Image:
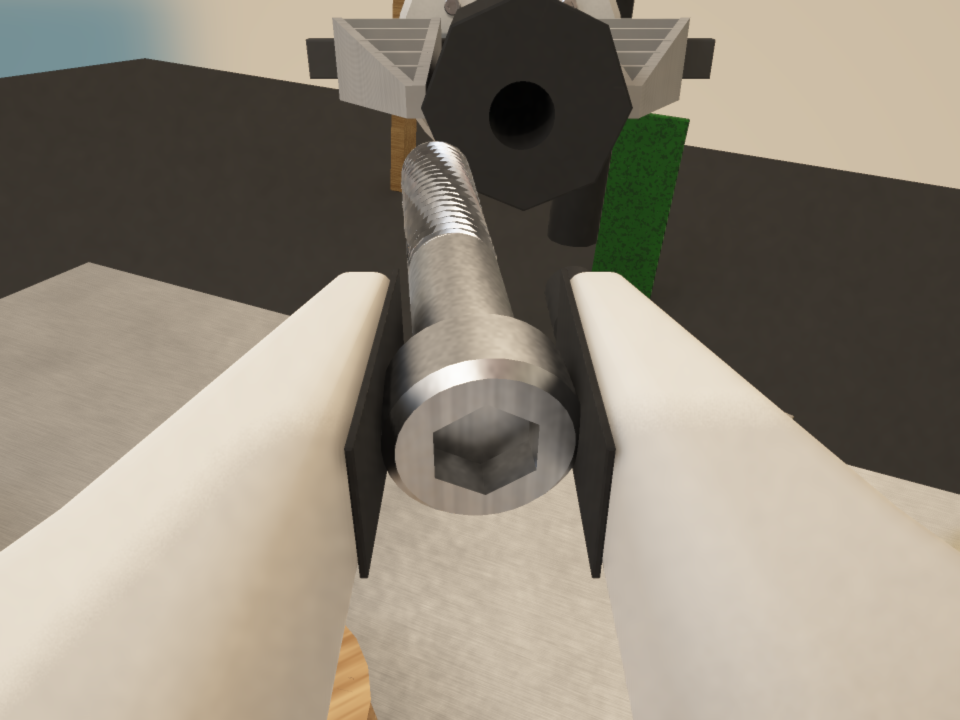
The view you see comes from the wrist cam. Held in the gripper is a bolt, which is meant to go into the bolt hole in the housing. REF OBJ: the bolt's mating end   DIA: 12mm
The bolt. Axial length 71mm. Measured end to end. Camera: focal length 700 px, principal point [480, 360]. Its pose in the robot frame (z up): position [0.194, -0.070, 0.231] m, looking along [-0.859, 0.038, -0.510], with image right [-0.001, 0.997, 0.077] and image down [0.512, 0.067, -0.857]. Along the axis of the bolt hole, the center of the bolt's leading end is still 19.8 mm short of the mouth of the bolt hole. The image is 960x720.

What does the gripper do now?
Swing the bolt's back end 7 degrees left and 5 degrees toward the top of the picture, pivoting on its tip. Move the bolt 15.7 mm right and 5.8 mm toward the top of the picture. Then guide it straight in.
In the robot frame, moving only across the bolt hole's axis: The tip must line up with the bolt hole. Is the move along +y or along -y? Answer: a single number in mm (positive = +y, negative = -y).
15.2
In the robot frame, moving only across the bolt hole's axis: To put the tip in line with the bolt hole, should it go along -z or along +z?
+z
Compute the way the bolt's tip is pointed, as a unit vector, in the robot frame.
[-0.99, -0.12, 0.06]
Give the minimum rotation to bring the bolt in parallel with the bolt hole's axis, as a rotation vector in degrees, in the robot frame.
[0, -4, -7]
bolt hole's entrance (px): [522, 116]
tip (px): [435, 174]
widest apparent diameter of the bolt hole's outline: 69 px
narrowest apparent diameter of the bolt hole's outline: 65 px
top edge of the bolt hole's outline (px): [523, 81]
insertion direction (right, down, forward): [0.00, -0.50, 0.87]
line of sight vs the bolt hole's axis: 11 degrees
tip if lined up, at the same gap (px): [528, 139]
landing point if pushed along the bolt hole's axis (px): [441, 147]
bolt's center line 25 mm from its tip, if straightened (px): [425, 221]
